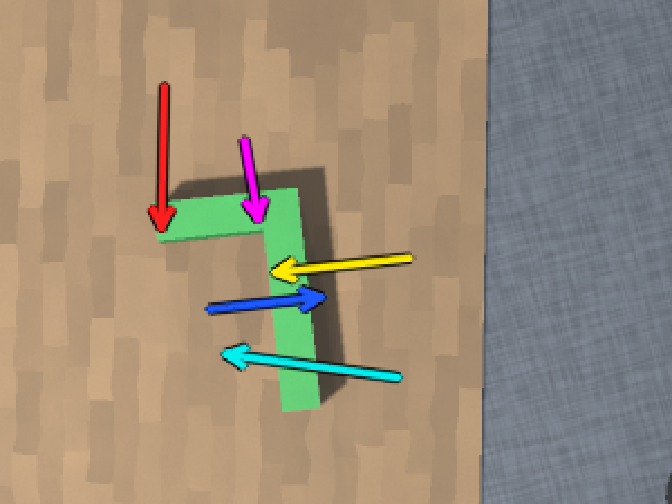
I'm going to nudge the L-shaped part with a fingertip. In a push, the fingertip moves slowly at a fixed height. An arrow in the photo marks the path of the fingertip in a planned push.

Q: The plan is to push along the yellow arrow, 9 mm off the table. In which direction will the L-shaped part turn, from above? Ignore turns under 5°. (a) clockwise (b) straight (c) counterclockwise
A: b
